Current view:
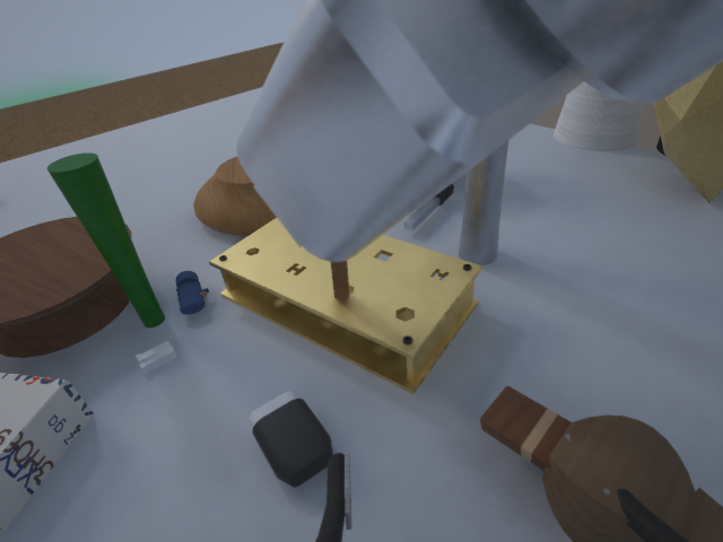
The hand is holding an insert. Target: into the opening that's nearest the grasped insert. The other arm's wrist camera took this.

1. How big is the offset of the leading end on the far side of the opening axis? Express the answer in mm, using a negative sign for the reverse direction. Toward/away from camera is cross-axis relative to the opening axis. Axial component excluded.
-4.1

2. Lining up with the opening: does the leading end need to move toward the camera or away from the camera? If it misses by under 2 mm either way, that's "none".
Away

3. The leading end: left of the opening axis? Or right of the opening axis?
Left

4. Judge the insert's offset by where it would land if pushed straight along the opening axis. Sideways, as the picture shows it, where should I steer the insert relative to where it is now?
Further right

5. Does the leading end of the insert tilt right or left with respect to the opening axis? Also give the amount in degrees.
Left, 2.2°

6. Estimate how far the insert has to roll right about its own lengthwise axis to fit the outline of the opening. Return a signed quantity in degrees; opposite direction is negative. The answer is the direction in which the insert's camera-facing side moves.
-1.6

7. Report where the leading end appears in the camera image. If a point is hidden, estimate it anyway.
(342, 295)

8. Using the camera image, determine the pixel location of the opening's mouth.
(346, 289)

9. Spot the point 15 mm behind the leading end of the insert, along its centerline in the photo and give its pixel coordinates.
(339, 269)

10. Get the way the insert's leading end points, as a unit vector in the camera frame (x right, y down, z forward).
[0.04, 0.79, 0.61]

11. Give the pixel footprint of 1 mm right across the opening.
2.1

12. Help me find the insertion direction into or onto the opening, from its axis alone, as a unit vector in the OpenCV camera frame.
[0.08, 0.79, 0.61]

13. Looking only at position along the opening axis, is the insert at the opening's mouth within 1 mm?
Yes

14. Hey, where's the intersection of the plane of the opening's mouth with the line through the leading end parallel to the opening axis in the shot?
(342, 296)
